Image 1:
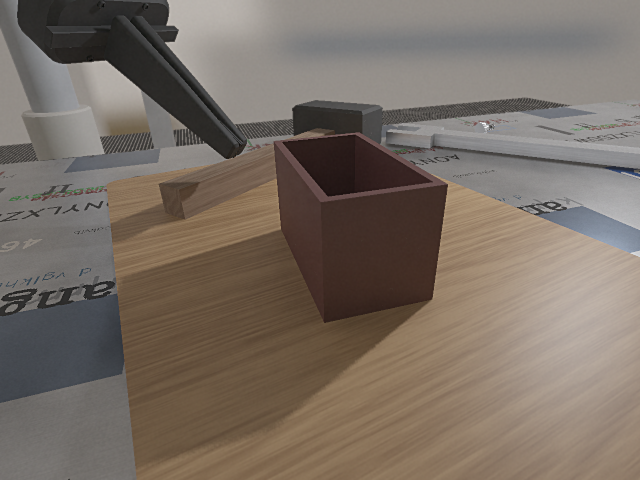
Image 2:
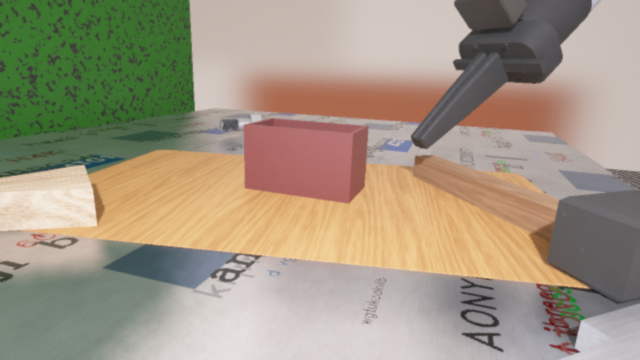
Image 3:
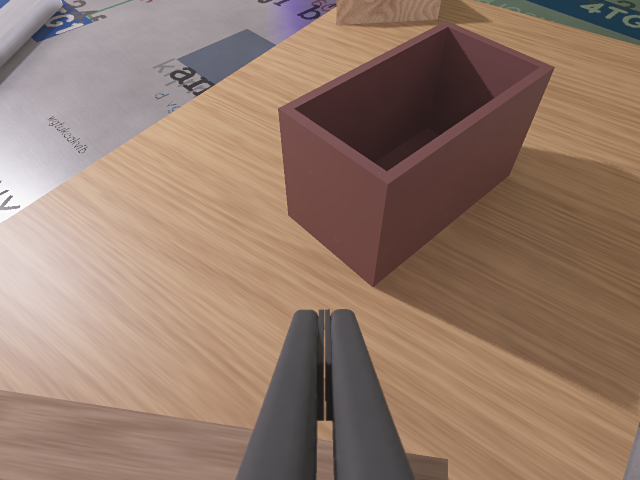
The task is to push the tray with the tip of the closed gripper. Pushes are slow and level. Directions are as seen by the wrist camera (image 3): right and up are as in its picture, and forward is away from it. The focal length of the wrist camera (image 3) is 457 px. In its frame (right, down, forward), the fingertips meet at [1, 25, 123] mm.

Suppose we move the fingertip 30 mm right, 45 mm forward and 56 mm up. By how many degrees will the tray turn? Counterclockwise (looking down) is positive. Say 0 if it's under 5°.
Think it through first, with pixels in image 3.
The push goes from [324, 332] to [404, 154].
In image 3, it goes mostly up.
The center of mass is at [410, 154]. Projected to the push's height, it's at [416, 120].
The push's line passes through the center of mass.
Pushing up, through the center of mass, slides it with almost no turn.
Answer: 0

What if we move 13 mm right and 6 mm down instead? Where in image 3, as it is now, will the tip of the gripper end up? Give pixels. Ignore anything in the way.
[372, 355]

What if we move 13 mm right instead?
[373, 332]
